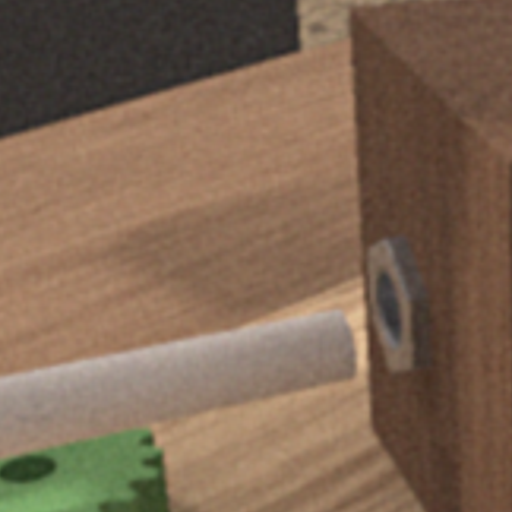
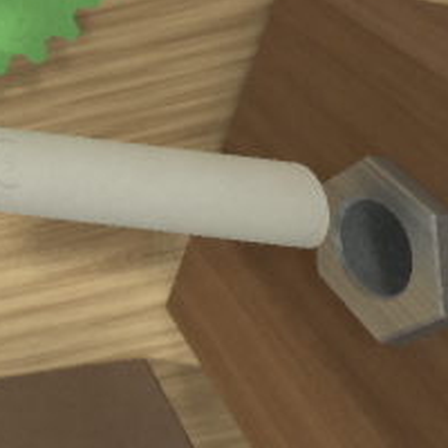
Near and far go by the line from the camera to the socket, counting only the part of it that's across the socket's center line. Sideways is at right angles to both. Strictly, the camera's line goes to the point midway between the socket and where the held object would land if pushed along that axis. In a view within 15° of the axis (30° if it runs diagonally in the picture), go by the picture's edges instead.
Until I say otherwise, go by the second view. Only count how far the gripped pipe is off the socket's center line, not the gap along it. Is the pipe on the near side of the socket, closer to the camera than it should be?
No
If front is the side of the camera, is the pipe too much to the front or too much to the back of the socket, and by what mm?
Too much to the back, 4.4 mm.
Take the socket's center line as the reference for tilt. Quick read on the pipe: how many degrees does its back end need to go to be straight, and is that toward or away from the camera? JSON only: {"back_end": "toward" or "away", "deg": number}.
{"back_end": "toward", "deg": 2}
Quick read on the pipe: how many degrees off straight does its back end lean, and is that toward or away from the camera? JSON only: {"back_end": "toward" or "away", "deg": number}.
{"back_end": "away", "deg": 2}
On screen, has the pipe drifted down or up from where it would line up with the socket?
Up
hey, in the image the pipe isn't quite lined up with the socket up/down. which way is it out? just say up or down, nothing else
up
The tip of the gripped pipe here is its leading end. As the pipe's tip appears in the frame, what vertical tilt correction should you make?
Tip tilted down
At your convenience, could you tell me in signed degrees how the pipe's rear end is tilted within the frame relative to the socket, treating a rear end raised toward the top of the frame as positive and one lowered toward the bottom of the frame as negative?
-3°
